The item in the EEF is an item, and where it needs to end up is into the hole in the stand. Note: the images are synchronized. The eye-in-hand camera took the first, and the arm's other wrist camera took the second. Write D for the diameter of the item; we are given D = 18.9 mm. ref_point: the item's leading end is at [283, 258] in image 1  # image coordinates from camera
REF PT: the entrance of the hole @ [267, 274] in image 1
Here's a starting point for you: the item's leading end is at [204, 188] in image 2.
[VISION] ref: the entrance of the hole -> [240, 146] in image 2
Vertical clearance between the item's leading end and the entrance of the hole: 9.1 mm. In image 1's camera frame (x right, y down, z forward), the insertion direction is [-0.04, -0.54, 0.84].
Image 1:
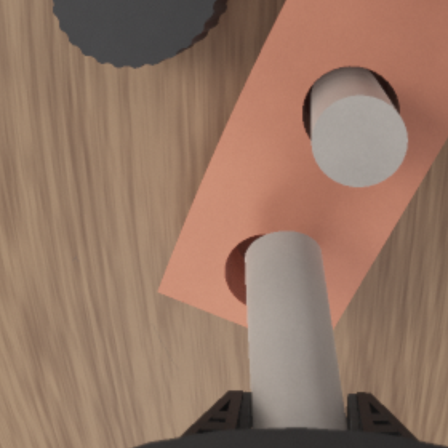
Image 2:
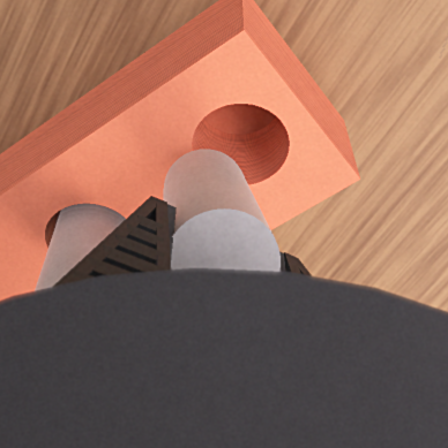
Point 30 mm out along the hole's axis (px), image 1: [260, 336]
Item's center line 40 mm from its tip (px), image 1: [297, 402]
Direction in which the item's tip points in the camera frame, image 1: [-0.13, -0.81, 0.57]
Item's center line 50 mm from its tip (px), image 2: [222, 264]
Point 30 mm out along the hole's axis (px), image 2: [243, 225]
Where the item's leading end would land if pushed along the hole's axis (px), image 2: [205, 166]
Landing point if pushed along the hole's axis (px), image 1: [284, 242]
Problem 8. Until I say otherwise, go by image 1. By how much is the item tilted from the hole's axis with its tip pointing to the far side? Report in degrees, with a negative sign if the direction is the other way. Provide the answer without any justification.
-21
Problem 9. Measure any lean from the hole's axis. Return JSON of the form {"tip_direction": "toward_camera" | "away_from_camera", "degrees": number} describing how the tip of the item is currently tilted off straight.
{"tip_direction": "toward_camera", "degrees": 21}
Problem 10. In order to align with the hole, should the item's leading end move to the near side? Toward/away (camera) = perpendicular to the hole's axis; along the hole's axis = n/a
No
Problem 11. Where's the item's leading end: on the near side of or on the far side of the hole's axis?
Near side
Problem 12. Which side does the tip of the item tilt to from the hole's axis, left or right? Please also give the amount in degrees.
Left, 8°
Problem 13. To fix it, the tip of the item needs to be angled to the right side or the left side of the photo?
It needs to be angled to the right side.
